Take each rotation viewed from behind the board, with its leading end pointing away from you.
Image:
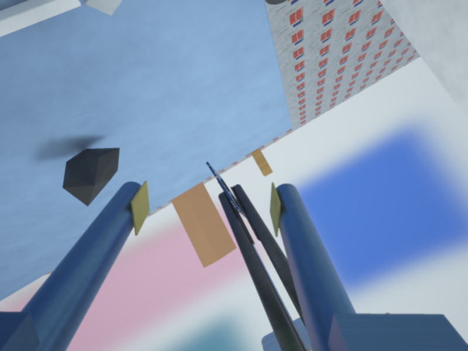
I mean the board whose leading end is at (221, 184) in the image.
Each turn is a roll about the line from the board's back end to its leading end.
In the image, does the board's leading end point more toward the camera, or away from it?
toward
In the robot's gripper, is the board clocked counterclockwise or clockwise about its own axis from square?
clockwise
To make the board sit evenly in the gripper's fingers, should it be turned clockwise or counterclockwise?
counterclockwise
